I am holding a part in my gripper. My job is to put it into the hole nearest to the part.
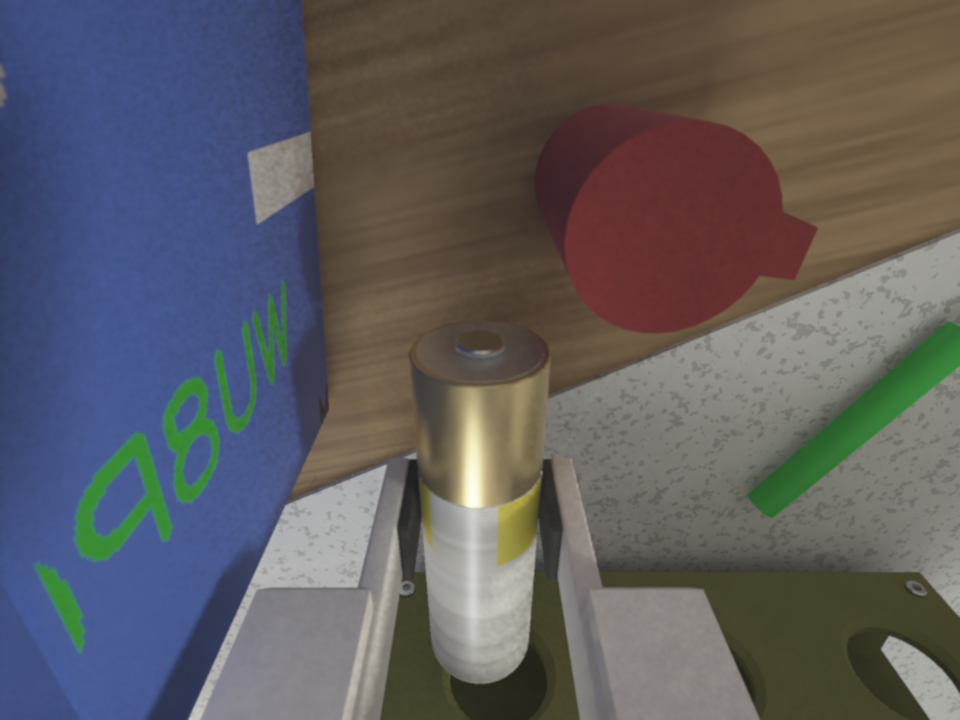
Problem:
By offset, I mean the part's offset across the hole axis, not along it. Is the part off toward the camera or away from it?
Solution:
away
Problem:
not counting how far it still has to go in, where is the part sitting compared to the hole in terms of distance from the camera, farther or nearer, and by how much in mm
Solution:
farther, 2 mm
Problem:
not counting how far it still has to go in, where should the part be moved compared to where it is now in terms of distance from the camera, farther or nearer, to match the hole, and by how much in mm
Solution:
nearer, 2 mm
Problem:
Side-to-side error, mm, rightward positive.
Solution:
-4 mm
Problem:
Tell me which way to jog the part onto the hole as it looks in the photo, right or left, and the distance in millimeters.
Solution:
Right, 4 millimeters
